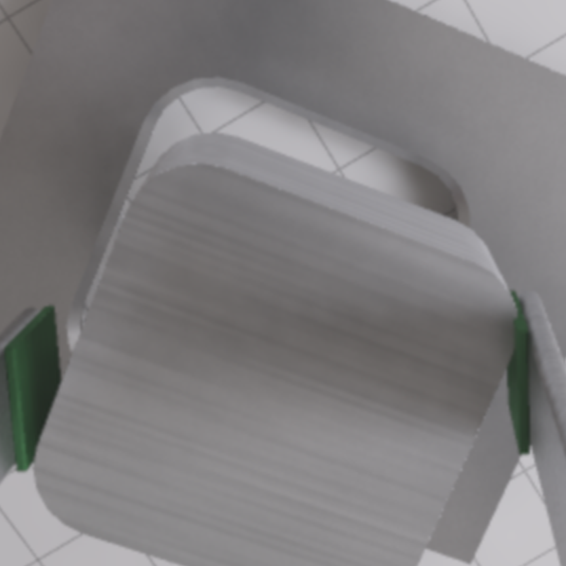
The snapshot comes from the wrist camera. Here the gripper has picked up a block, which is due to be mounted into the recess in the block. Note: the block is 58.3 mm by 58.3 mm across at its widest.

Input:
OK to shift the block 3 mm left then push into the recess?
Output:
Yes. It's already straight, so go ahead.
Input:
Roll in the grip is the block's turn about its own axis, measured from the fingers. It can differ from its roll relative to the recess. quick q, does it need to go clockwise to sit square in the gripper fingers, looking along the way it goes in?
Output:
no
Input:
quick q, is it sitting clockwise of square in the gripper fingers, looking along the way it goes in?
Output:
yes
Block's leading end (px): (281, 341)
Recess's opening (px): (270, 277)
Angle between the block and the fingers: 4°
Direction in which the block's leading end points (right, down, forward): [-0.09, -0.22, 0.97]
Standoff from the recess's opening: 34 mm
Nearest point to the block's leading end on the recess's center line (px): (265, 335)
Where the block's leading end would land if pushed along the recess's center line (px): (284, 282)
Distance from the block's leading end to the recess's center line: 3 mm
